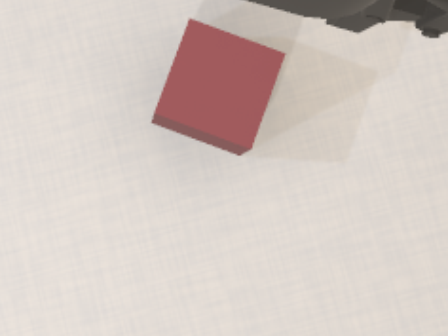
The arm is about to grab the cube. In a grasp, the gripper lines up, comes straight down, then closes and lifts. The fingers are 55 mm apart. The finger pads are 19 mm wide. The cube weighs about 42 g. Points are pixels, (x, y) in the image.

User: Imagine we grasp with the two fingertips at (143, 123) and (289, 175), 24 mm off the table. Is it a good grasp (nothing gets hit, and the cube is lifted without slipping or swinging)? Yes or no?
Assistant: Yes
